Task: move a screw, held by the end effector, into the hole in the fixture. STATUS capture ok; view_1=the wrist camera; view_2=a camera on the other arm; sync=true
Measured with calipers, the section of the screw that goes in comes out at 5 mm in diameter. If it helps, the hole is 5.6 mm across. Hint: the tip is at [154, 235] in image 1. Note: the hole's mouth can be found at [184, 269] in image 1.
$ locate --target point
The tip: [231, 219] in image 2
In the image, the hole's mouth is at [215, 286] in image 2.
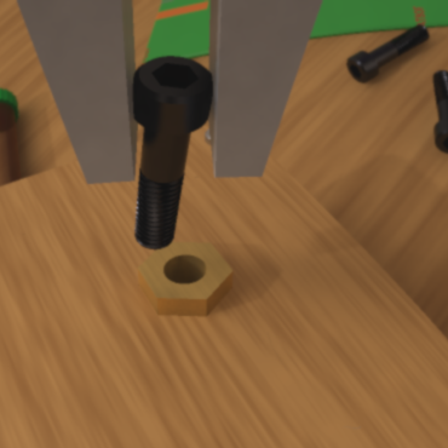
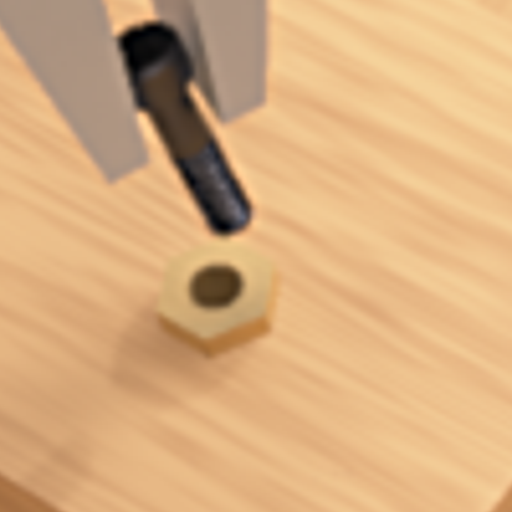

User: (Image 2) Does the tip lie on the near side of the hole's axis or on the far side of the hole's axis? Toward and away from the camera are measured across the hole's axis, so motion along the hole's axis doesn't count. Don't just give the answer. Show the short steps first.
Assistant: Image 2: tip at [231, 219], hole at [215, 286]
Image 1: tip at [154, 235], hole at [184, 269]
Let g be the gap along the axis, d the offset away from image 2's camera, and s the offset to the right in image 2
s ≈ 3.2 mm
In image 2 it looks 5.7 mm out along the axis: 0.61 g + 0.79 d - 0.01 s = 5.7
In image 1 it looks 4.3 mm out along the axis: 0.73 g - 0.66 d + 0.16 s = 4.3
Solving: g = 6.9 mm, d = 1.9 mm
Final answer: Far side
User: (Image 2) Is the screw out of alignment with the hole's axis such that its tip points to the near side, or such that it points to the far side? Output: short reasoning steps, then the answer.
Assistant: If it were straight, the screw would be seen about 39° from end-on
It's seen about 47° from end-on
Its tail end leans 47 - 39 = 8° to the far side, so its tip points to the near side
Final answer: Near side
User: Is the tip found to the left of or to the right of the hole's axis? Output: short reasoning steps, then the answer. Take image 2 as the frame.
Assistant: Tip at [231, 219], hole at [215, 286]
Gap along the axis ≈ 6.9 mm
Pushed straight in, it lands at [243, 262]
Its miss has a component of 33.5 px right
Scale that way ≈ 10.35 px/mm
Offset = 33.5 / 10.35 = 3.2 mm
Final answer: Right
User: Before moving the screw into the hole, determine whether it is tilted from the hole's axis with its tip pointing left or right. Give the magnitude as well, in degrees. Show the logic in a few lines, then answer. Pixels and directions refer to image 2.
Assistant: Tip at [231, 219]
20 mm back along its center line: [154, 78]
If it were straight, that would be at [194, 86]
The difference has a component of 35.4 px left
At about 10.98 px/mm, that's 35.4 / 10.98 = 3.2 mm
Its tail end leans asin(3.2 / 20) = 9° that way, so its tip points right
Final answer: 9° right
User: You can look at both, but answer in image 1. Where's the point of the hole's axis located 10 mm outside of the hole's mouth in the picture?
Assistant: [183, 208]
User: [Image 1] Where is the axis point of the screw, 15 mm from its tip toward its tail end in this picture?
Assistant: [165, 144]
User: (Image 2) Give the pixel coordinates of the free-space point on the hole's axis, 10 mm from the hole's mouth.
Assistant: [197, 224]
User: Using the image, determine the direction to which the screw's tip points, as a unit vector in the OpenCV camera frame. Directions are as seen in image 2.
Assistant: [0.32, 0.67, 0.67]
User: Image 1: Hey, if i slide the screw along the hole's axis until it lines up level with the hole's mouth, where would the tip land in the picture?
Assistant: [157, 276]
